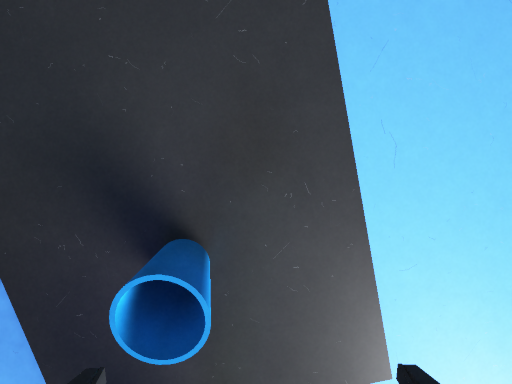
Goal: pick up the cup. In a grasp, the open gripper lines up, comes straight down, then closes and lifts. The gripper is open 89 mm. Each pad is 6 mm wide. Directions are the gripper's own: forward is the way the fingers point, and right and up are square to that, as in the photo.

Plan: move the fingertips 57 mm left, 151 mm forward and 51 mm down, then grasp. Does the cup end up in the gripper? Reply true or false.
true

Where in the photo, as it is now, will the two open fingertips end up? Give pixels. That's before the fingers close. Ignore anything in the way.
(111, 287) and (234, 286)

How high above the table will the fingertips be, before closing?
38 mm

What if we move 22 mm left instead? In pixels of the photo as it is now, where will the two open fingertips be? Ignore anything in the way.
(33, 375) and (325, 371)

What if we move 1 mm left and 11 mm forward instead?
(114, 350) and (380, 347)

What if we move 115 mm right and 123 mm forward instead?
(364, 232) and (504, 231)
